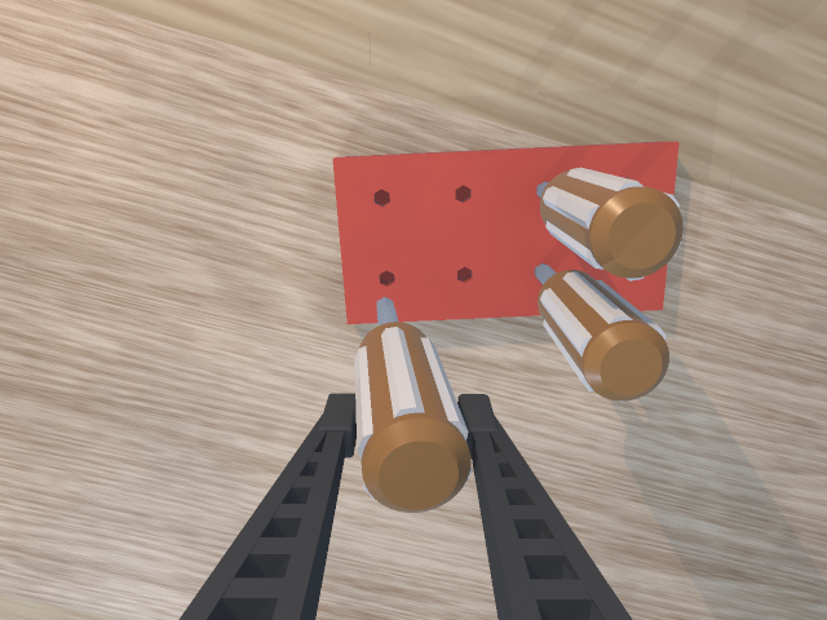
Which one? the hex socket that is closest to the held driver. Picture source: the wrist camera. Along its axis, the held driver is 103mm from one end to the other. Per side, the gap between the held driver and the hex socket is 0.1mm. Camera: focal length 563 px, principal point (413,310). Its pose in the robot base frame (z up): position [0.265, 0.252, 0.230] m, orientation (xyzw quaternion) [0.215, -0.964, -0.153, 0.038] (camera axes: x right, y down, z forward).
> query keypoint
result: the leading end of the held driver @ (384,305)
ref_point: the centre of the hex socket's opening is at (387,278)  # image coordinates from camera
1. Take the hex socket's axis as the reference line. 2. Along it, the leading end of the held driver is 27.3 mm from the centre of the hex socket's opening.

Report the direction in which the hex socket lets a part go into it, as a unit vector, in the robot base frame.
[0.00, 0.00, -1.00]

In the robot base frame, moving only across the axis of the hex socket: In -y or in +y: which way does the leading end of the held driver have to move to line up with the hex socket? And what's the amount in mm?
-y, 2.3 mm

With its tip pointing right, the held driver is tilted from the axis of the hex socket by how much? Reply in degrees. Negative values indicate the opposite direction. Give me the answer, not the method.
-6

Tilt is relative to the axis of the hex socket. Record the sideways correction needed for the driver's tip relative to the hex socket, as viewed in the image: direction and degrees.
Right, 6°

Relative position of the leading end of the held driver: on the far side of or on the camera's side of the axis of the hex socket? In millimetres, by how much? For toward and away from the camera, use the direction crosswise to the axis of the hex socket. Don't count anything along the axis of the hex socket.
far side, 2.5 mm

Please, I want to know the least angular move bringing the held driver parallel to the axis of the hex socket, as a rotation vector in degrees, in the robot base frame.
[-2, 6, 0]
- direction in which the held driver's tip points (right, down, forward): [-0.11, -0.32, 0.94]
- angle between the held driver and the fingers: 6 deg
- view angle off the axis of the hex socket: 15 deg
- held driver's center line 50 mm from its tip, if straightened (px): (377,360)
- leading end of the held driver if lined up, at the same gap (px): (384,298)
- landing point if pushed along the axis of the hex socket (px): (387,284)
